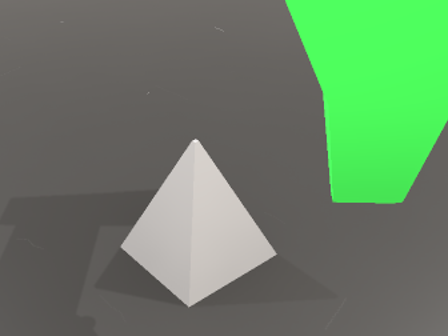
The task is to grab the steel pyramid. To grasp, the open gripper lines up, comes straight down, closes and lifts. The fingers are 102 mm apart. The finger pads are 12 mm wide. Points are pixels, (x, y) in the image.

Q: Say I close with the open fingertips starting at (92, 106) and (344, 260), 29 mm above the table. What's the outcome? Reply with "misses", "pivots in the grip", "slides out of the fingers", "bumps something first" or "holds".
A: holds
